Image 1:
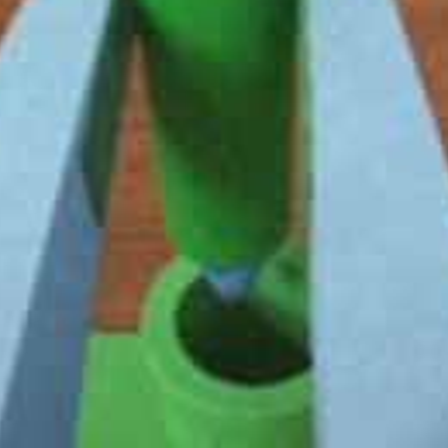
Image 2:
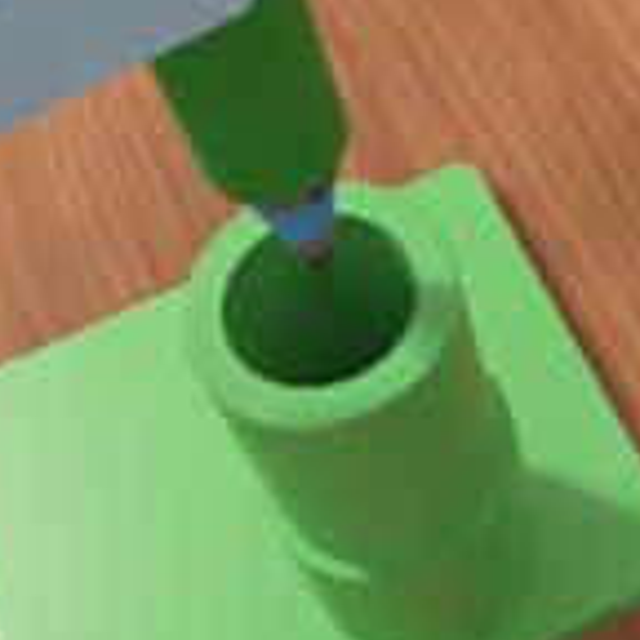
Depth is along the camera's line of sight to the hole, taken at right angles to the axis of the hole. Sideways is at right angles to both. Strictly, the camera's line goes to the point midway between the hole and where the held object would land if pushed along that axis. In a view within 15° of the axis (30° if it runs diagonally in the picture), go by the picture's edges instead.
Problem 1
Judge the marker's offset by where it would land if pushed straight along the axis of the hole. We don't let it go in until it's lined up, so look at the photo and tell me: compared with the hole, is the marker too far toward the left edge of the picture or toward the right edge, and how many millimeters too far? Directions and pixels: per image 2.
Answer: Toward the right edge, 1.9 mm
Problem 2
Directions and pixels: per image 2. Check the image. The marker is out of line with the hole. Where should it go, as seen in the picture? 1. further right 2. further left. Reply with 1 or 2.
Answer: 2
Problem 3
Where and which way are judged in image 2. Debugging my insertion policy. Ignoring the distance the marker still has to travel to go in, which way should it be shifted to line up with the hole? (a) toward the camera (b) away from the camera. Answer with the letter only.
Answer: a
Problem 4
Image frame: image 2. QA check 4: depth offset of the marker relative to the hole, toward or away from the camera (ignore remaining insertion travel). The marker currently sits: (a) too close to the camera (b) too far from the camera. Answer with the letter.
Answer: b
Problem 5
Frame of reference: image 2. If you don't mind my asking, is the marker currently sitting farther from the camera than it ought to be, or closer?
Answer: farther
